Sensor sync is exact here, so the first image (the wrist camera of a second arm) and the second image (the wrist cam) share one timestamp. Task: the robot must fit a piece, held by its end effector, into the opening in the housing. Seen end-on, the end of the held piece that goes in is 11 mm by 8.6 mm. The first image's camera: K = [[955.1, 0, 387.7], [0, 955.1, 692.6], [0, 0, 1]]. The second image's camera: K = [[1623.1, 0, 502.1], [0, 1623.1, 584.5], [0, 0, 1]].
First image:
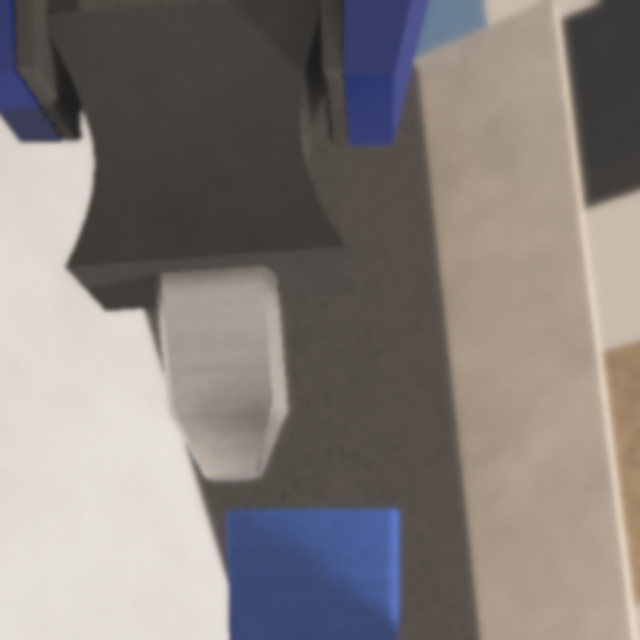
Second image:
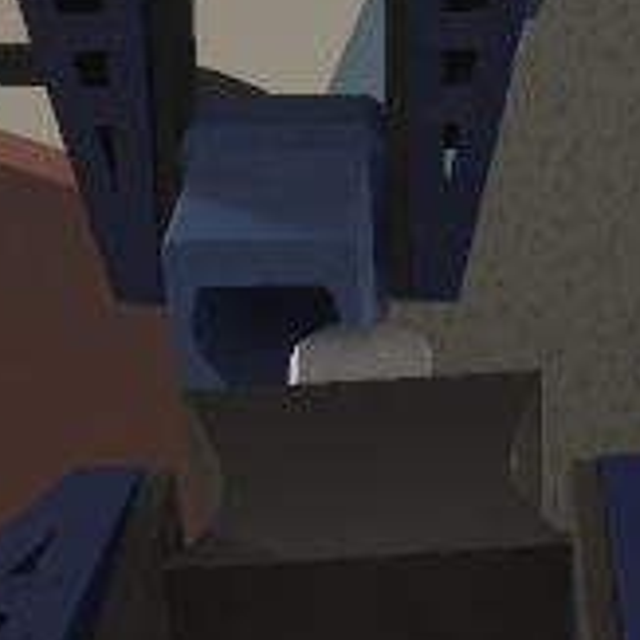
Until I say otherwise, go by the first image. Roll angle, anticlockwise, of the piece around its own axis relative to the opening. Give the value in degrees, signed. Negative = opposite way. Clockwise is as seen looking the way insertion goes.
1
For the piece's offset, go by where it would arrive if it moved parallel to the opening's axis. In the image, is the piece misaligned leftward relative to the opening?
Yes
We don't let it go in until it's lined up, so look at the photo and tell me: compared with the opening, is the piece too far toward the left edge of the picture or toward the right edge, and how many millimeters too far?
Toward the left edge, 7.8 mm
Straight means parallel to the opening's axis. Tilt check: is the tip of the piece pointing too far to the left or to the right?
right
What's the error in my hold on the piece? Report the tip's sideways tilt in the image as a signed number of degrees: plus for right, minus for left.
4°
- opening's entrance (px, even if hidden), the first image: (317, 517)
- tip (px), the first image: (234, 476)
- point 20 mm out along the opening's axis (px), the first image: (316, 299)
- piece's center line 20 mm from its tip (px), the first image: (214, 255)
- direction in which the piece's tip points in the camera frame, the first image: [0.08, 0.99, 0.09]
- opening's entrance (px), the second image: (266, 328)
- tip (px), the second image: (360, 339)
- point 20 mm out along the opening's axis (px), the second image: (238, 460)
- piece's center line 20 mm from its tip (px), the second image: (368, 477)
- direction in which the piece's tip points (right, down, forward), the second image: [-0.10, -0.59, 0.80]
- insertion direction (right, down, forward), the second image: [-0.02, -0.59, 0.81]
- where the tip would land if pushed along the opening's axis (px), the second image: (363, 317)
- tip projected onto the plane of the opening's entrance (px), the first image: (234, 516)
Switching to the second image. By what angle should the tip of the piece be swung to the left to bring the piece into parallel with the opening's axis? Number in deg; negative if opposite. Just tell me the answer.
-4
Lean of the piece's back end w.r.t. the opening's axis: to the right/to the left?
right
